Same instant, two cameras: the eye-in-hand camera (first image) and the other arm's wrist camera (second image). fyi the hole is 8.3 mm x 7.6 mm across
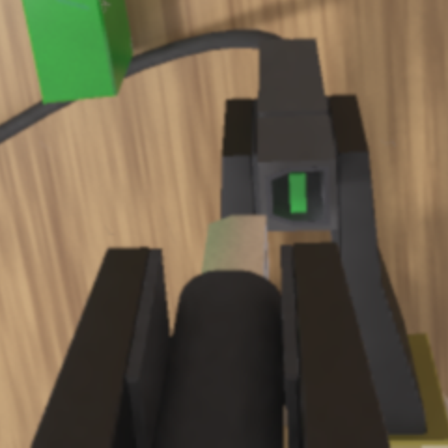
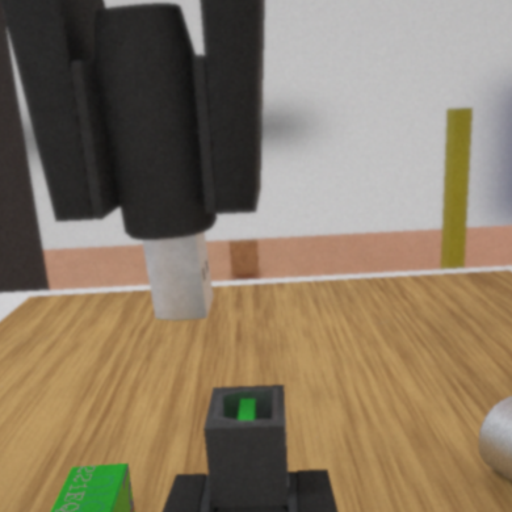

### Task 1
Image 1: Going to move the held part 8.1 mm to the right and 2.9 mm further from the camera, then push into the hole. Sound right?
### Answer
No. Tilt the held part's tail end 2° to the right, pivoting on its tip. Then make that move, and slide it straight in.
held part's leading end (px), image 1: [238, 240]
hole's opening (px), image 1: [298, 196]
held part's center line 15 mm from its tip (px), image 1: [230, 329]
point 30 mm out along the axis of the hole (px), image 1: [310, 354]
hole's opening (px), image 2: [246, 405]
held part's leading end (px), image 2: [185, 310]
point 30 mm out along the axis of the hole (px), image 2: [231, 198]
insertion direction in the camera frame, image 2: [0.05, 0.95, 0.32]
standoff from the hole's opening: 13.9 mm
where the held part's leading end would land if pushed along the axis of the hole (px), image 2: [194, 396]
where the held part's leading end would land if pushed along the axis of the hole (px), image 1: [241, 179]
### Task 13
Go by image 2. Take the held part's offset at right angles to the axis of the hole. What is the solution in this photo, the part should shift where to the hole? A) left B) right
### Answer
B
